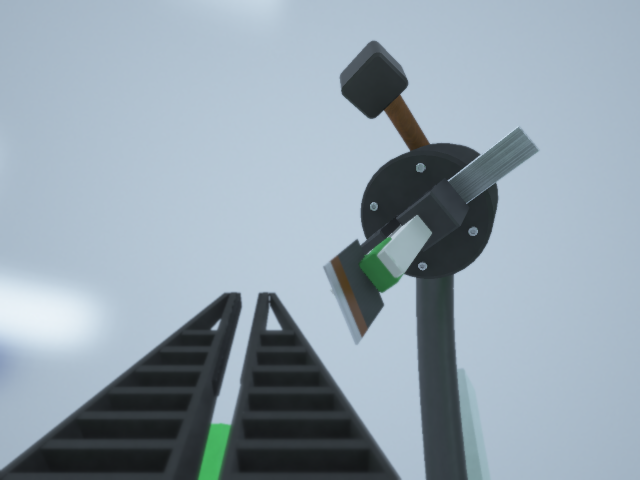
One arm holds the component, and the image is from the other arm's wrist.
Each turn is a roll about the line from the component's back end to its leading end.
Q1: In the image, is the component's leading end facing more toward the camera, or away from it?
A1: toward
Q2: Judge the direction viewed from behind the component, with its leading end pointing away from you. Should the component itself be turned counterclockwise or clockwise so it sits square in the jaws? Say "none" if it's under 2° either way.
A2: clockwise
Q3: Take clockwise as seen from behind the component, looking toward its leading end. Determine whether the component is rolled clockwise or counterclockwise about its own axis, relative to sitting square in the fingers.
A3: counterclockwise
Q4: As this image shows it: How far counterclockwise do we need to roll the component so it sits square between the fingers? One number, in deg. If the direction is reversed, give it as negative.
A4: 19
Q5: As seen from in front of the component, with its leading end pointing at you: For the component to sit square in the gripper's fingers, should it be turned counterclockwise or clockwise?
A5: counterclockwise
